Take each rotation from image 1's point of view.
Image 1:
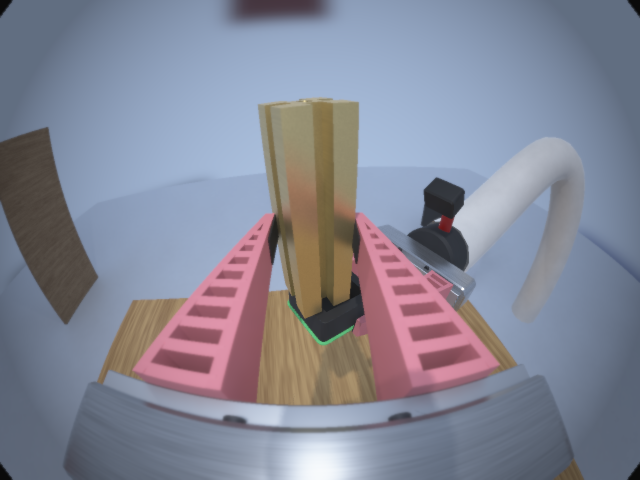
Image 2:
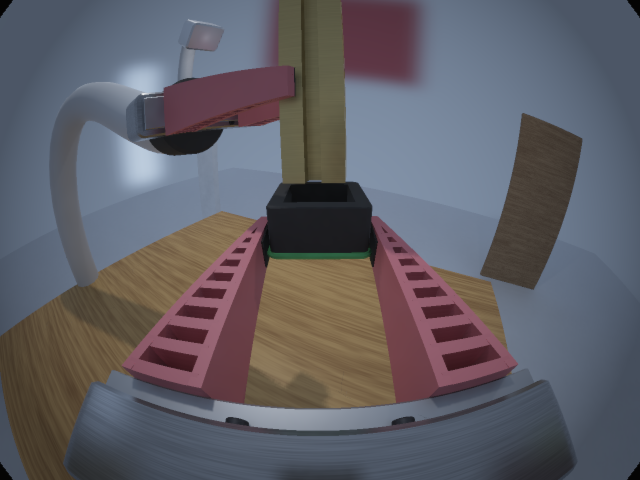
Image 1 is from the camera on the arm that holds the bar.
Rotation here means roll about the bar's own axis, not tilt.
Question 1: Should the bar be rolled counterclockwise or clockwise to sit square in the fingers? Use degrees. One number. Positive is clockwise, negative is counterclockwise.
26
